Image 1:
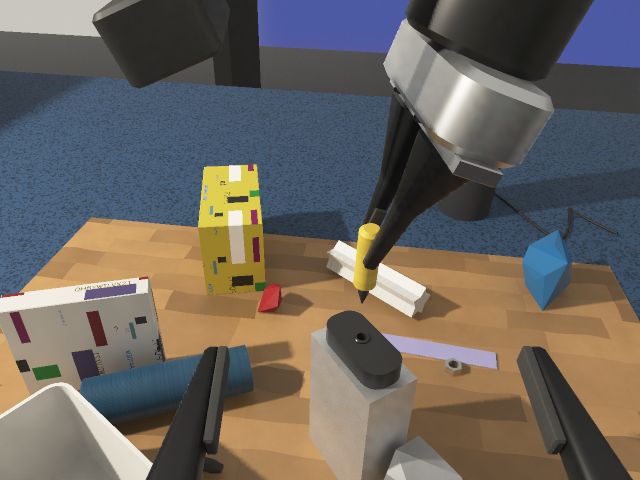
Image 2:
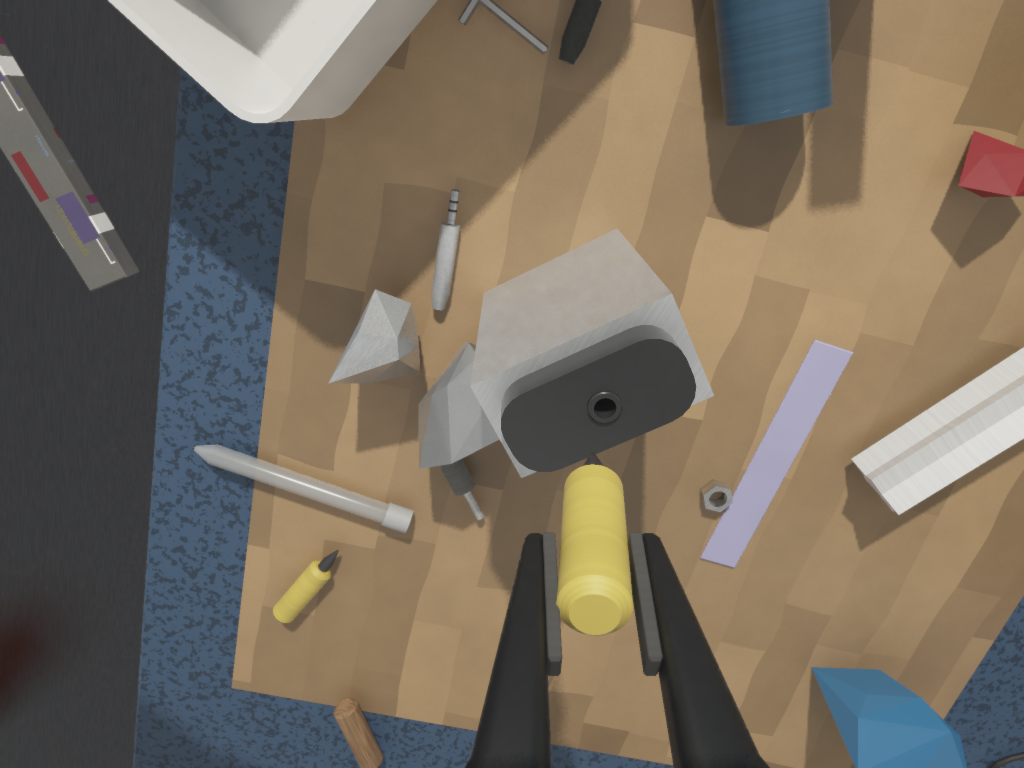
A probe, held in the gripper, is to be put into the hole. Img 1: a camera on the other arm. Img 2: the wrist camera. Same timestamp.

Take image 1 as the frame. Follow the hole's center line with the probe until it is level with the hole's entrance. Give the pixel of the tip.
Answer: [358, 345]

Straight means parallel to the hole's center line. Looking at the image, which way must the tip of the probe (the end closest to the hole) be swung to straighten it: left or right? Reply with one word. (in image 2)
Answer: left

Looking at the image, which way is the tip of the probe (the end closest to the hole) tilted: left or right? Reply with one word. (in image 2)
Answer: right

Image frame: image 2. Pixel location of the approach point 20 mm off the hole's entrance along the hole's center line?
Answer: [615, 442]

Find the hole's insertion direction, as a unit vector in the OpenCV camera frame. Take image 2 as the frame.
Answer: [0.00, -0.38, 0.93]

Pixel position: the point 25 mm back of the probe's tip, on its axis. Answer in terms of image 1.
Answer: [366, 269]

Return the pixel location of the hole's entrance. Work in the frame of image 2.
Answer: [605, 408]

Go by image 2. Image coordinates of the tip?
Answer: [593, 454]

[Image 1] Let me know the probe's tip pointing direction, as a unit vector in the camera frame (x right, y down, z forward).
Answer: [-0.03, 0.77, 0.64]

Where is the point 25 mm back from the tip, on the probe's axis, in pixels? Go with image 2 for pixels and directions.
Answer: [593, 517]

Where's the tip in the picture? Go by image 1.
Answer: [361, 303]

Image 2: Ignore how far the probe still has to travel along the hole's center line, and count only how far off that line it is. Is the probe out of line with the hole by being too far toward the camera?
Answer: Yes

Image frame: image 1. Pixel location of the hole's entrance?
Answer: [361, 336]

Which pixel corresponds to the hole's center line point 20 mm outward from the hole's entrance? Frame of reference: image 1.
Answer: [364, 310]

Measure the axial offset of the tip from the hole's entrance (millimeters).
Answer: 32

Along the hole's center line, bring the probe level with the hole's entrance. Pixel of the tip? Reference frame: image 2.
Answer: [580, 397]
